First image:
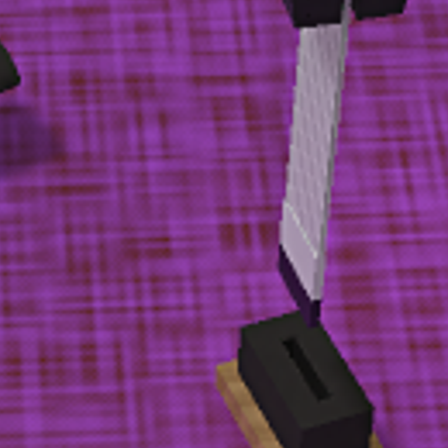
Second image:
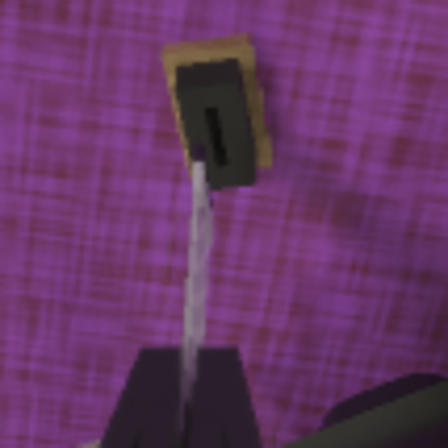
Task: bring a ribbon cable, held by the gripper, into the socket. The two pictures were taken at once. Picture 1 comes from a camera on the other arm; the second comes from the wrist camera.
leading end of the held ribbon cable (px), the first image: [297, 297]
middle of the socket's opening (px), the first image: [306, 367]
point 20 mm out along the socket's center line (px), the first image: [319, 226]
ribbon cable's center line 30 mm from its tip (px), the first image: [320, 68]
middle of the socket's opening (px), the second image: [217, 139]
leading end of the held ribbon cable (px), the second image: [204, 173]
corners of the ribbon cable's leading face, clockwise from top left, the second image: [195, 144], [203, 143], [212, 201], [204, 202]
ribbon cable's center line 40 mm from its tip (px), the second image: [191, 381]
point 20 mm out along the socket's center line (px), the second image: [212, 224]
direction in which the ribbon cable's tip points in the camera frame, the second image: [0.00, -0.61, 0.79]
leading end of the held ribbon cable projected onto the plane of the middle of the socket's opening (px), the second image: [206, 134]
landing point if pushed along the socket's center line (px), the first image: [292, 363]
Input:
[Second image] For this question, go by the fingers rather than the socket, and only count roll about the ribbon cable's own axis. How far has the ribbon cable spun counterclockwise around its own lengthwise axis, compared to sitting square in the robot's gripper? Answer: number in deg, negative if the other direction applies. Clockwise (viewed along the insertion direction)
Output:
+6
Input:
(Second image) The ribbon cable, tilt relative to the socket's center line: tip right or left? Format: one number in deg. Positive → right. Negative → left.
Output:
0
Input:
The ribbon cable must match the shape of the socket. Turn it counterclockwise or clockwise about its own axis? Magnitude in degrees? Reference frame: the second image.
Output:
counterclockwise, 3°
